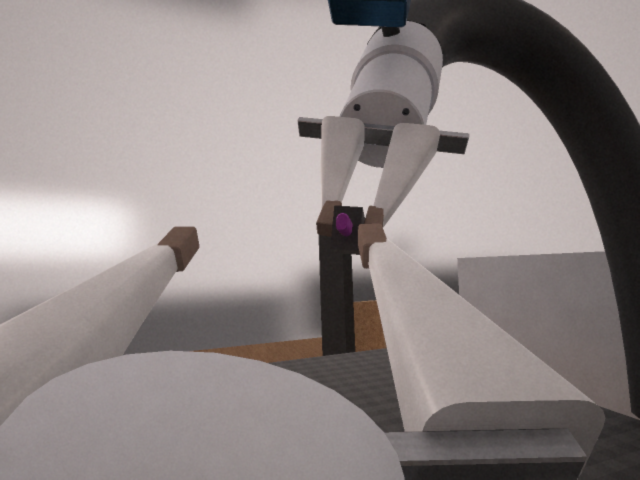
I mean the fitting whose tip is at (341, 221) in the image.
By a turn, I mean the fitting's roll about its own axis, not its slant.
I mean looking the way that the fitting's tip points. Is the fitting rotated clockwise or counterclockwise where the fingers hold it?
clockwise
